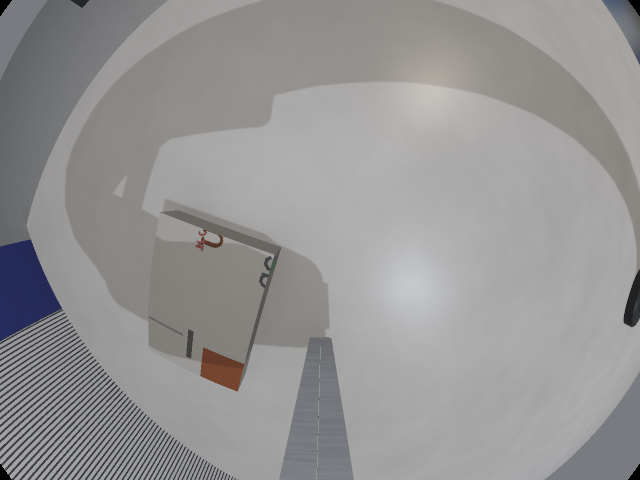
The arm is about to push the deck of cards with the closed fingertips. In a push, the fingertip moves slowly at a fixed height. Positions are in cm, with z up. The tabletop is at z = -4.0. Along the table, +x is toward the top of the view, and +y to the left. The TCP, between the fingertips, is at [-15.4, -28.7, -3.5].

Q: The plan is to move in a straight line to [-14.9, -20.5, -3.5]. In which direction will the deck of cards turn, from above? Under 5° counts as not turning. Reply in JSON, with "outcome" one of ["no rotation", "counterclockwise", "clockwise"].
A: {"outcome": "clockwise"}

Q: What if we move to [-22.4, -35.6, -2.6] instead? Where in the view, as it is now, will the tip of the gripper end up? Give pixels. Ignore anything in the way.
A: [418, 422]

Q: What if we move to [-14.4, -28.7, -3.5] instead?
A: [320, 328]
